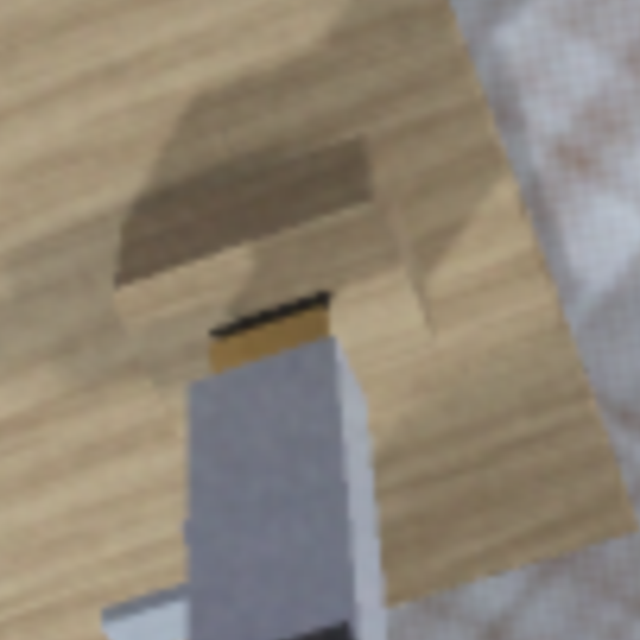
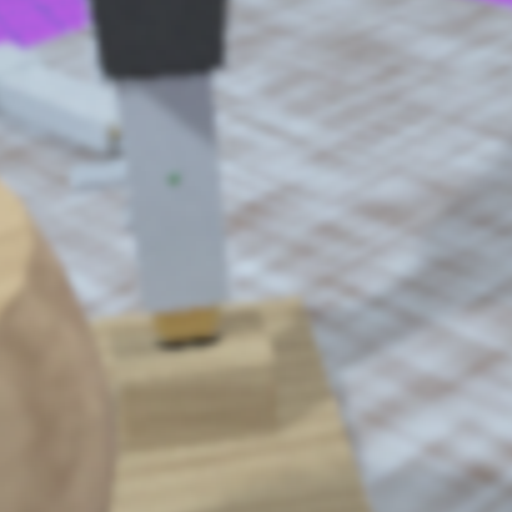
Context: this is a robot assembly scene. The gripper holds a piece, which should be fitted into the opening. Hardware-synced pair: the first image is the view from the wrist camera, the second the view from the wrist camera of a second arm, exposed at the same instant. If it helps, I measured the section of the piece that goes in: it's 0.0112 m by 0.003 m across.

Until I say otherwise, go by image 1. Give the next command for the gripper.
Tilt the piece's rear end 8° nearer to the camera, pivoting on its tip. Then push it straight in.
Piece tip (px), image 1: [273, 335]
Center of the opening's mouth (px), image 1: [275, 324]
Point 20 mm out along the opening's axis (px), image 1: [277, 441]
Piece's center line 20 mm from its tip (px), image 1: [280, 480]
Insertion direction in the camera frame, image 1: [-0.02, -0.64, 0.77]
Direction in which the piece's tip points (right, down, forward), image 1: [-0.04, -0.74, 0.67]
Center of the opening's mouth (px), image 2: [190, 343]
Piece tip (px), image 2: [188, 332]
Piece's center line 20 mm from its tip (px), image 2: [177, 233]
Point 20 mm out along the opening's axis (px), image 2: [181, 236]
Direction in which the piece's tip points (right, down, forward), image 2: [0.09, 0.79, 0.61]
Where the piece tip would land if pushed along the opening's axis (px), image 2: [189, 343]
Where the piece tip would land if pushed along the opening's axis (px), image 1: [273, 324]
